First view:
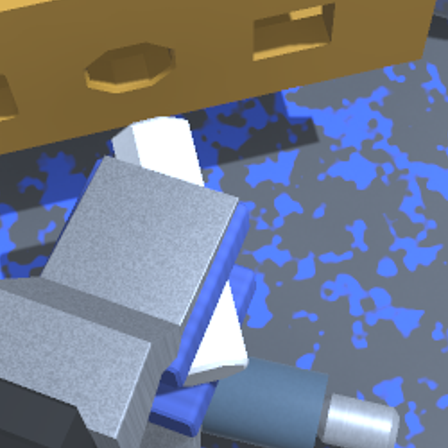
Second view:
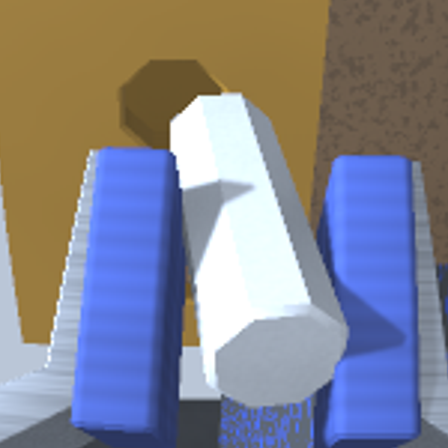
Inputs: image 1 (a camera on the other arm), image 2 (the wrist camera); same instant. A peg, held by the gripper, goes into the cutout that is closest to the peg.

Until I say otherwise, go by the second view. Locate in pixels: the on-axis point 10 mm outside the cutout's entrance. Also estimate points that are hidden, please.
(172,145)
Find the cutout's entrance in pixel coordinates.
(173,109)
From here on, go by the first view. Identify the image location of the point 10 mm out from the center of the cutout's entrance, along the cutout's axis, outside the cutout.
(143,121)
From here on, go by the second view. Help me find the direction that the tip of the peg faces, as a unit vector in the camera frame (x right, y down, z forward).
[-0.15, -0.45, 0.88]
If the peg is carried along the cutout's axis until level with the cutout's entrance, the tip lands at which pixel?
(216,103)
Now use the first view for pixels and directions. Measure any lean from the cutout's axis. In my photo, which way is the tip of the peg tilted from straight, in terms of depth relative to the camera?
Toward the camera
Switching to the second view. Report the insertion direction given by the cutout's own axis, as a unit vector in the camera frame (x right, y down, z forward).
[-0.07, -0.45, 0.89]
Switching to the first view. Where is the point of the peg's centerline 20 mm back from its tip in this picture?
(177,244)
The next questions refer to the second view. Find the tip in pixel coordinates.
(219,136)
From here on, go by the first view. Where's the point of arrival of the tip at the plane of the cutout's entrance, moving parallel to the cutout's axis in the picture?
(138,84)
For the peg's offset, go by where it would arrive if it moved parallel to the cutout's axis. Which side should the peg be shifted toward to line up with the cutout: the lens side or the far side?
the lens side
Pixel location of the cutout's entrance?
(130,68)
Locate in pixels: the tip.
(150,131)
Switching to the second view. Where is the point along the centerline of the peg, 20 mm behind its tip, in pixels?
(242,225)
